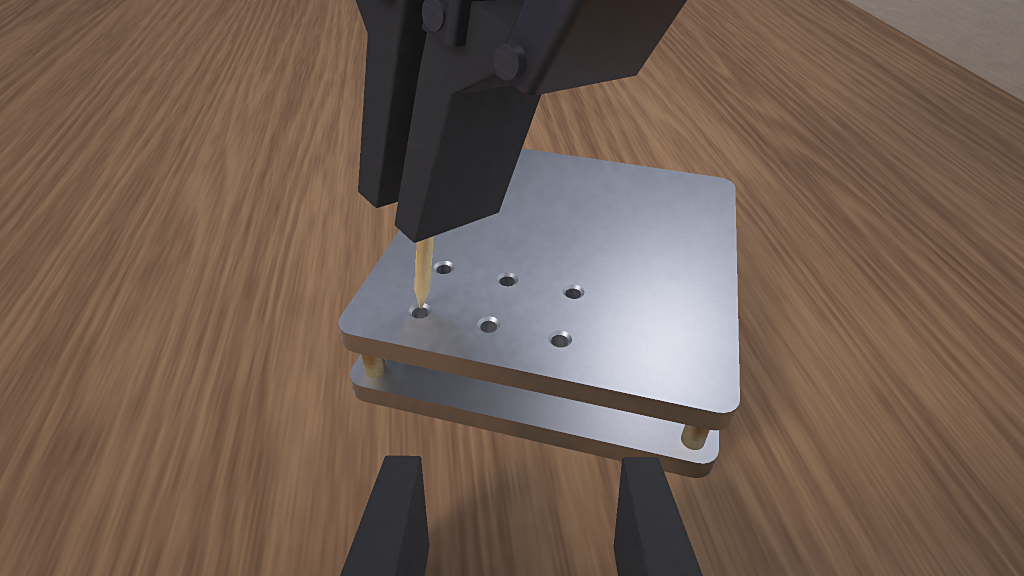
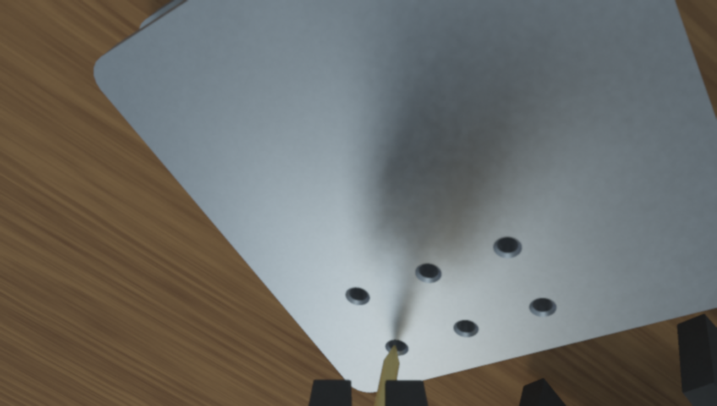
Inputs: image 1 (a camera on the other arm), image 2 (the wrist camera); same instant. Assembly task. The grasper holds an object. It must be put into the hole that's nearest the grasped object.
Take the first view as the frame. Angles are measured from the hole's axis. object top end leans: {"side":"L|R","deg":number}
{"side":"R","deg":7}
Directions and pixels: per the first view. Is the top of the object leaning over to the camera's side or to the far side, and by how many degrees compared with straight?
To the far side, 5 degrees.
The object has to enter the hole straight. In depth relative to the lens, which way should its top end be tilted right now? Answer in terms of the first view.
Toward the lens
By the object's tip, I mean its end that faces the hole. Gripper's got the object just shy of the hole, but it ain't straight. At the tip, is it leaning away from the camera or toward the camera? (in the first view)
Toward
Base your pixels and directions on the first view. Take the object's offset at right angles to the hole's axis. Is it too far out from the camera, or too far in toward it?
Too far out from the camera, 1 mm.
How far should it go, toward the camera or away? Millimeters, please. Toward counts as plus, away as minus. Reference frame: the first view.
+1 mm
